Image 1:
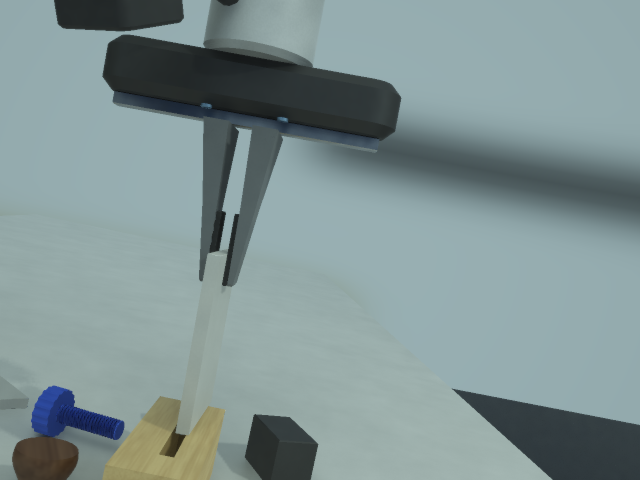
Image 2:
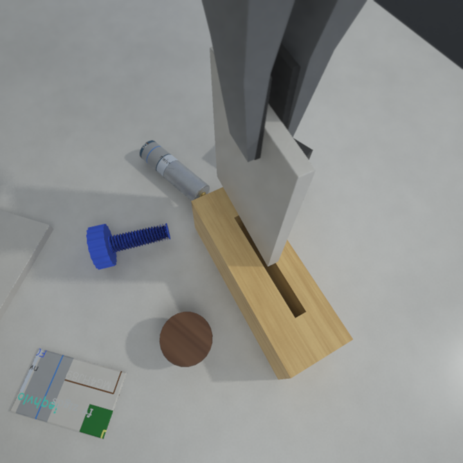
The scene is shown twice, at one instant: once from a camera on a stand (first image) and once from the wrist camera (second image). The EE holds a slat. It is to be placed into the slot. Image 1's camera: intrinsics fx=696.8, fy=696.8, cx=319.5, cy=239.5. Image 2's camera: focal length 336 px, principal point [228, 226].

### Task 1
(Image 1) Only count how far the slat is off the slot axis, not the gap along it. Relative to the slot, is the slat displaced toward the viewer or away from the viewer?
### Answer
Away from the viewer

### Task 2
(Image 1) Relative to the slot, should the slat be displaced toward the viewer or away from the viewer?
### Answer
Toward the viewer

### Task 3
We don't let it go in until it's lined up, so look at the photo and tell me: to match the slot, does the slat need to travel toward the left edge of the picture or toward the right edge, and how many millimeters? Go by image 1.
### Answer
Toward the left edge, 5.1 mm

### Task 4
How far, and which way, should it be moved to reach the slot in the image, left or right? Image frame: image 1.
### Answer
5.1 mm left

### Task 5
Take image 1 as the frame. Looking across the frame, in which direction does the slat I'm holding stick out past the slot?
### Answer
To the right.

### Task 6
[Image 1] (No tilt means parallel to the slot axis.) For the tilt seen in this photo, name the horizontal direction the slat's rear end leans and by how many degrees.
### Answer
Left, 1.8°

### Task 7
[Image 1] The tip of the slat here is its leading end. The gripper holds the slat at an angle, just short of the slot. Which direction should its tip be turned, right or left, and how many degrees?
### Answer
Left, 1.8 degrees
